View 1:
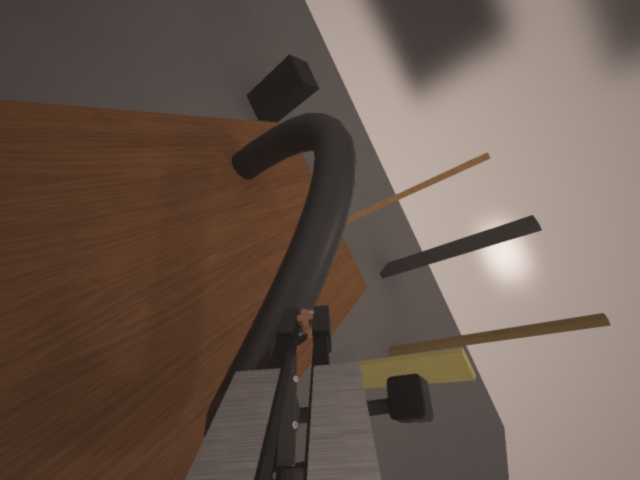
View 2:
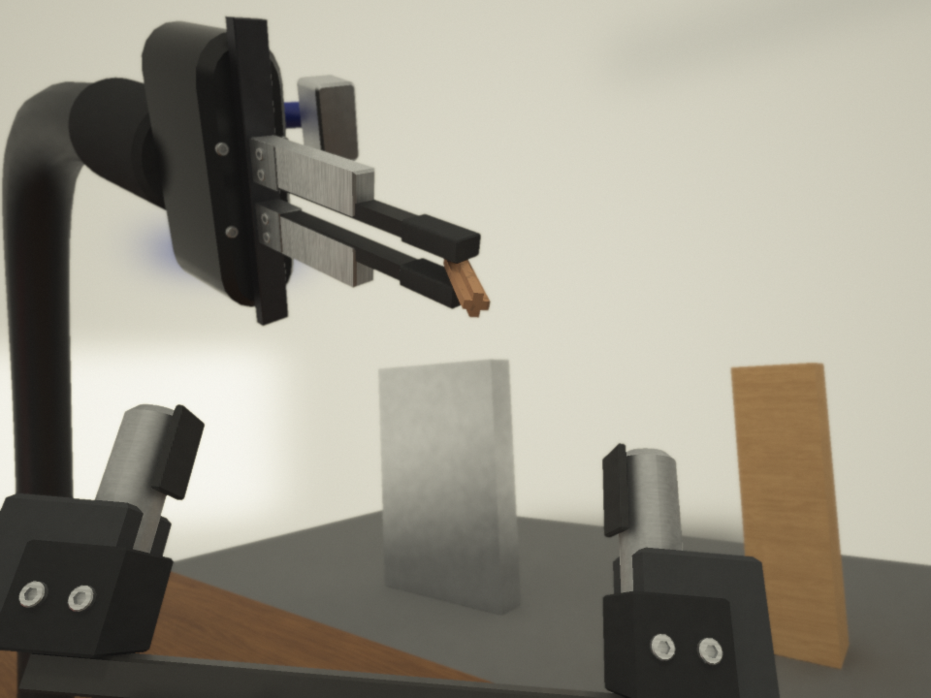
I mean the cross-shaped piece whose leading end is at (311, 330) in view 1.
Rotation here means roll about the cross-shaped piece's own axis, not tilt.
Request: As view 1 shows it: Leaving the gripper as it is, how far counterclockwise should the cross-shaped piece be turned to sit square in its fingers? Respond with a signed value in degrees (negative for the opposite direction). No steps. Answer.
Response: -5
